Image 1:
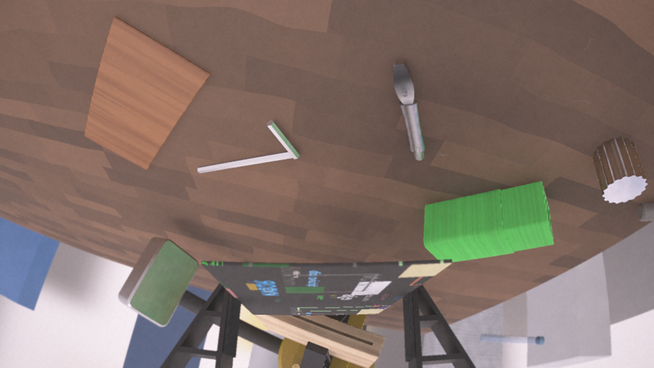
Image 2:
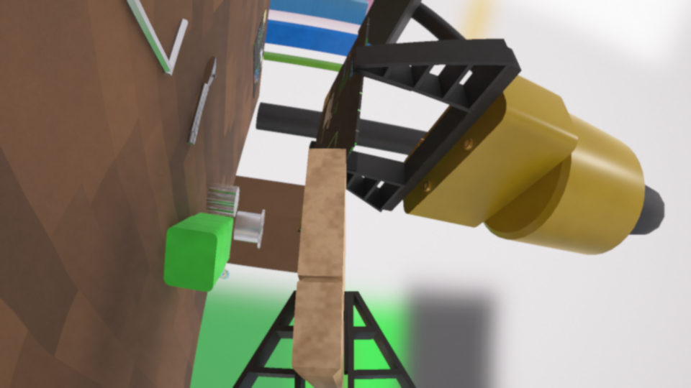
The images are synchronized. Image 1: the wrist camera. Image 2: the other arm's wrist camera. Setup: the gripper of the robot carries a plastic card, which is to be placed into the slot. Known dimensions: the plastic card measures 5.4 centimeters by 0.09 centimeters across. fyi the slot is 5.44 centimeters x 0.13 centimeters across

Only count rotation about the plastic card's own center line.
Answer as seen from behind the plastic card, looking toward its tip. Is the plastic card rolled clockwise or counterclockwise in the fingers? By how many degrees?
2° counterclockwise
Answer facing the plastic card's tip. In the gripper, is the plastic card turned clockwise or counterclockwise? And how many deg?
2° clockwise
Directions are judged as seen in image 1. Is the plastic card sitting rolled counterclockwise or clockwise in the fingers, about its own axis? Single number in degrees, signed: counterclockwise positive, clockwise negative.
2
